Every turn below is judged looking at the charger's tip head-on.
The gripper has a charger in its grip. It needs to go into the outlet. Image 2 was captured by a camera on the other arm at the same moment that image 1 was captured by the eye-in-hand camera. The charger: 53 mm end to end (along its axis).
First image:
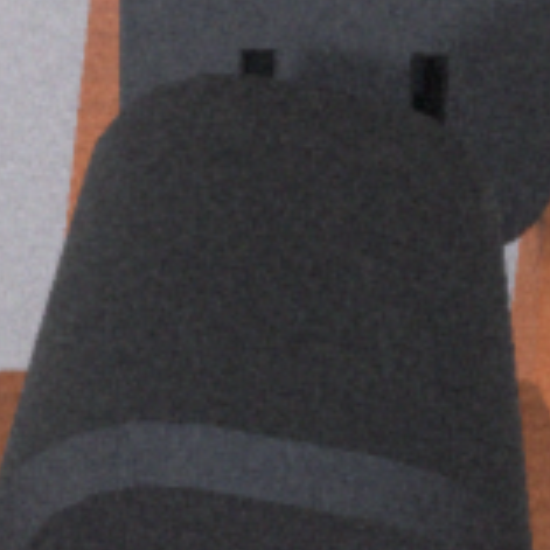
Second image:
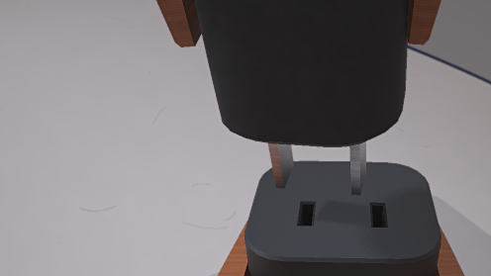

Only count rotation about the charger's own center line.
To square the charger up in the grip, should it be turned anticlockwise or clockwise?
clockwise
